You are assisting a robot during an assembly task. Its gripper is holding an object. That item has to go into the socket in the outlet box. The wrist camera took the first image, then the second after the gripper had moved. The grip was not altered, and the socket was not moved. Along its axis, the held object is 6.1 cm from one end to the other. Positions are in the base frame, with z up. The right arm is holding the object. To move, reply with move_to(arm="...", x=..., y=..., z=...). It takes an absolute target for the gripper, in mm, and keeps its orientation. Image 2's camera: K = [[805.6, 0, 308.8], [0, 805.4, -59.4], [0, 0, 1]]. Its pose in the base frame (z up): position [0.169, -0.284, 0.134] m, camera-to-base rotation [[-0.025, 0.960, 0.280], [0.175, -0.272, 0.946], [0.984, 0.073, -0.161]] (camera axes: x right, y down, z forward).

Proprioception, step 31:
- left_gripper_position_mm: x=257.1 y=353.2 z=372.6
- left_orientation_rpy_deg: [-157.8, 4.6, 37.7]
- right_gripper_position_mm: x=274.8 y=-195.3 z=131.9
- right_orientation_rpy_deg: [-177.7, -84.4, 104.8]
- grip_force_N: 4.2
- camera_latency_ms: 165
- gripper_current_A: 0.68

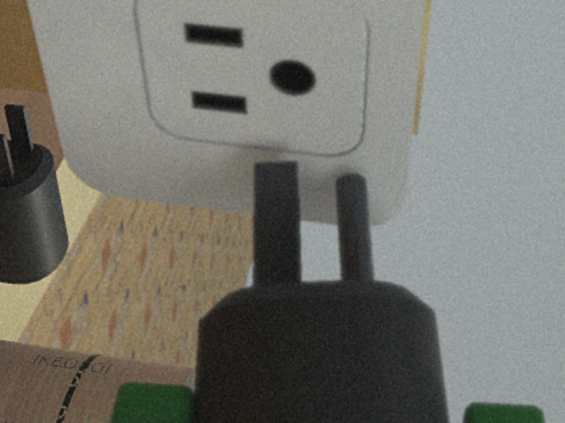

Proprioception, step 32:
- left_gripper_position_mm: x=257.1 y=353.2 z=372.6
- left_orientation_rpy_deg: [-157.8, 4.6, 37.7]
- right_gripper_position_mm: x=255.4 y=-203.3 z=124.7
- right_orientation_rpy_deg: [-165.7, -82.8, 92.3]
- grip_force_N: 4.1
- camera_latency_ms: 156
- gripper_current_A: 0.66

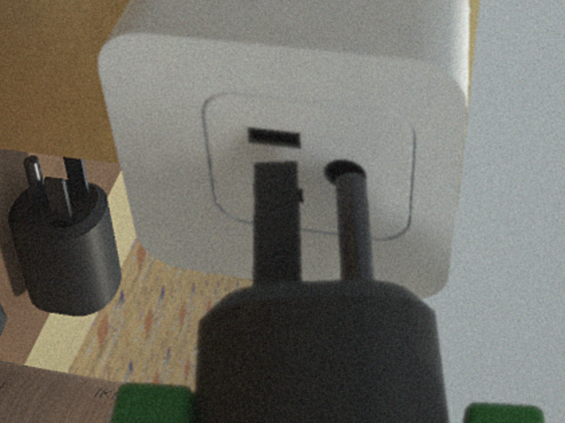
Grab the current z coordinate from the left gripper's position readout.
372.6 mm

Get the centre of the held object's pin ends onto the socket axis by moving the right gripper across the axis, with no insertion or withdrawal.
move_to(arm="right", x=257.7, y=-202.6, z=123.4)

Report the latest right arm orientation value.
[-165.7, -82.8, 92.3]
